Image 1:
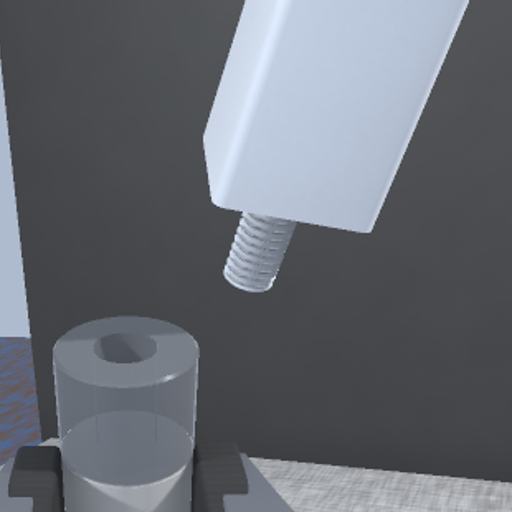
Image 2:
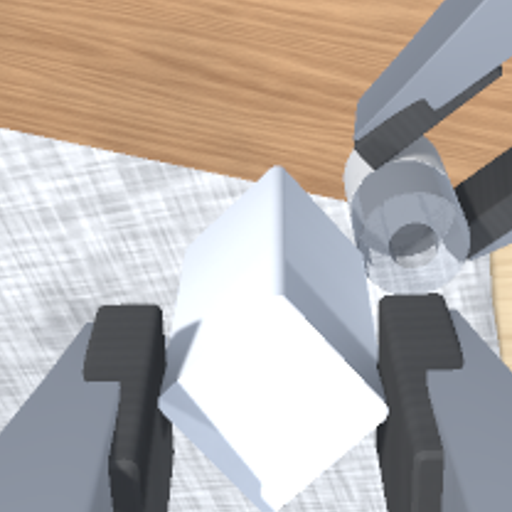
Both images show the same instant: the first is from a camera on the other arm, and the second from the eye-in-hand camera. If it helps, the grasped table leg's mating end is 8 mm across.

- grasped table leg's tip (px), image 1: (247, 278)
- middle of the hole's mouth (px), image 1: (125, 347)
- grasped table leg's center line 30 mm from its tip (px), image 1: (323, 69)
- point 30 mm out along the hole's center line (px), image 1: (121, 111)
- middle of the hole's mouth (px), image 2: (413, 246)
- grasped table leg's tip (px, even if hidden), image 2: (274, 240)
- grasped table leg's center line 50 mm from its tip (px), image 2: (273, 300)
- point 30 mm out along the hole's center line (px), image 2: (437, 326)
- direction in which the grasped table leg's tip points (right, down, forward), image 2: [0.04, -0.28, 0.96]
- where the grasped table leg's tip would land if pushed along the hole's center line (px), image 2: (274, 234)
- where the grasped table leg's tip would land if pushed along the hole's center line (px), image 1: (246, 292)

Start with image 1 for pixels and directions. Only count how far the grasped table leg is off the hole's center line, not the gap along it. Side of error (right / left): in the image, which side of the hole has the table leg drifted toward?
Right

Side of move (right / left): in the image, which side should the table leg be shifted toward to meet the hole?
Left

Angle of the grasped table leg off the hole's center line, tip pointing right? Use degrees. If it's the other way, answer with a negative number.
-13

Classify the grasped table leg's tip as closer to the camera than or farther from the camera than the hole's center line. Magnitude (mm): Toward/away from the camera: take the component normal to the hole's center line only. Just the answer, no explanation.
farther, 18 mm

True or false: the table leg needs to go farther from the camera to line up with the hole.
False

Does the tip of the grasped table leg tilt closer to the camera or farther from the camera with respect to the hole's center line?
farther

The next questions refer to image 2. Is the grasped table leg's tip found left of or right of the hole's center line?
left
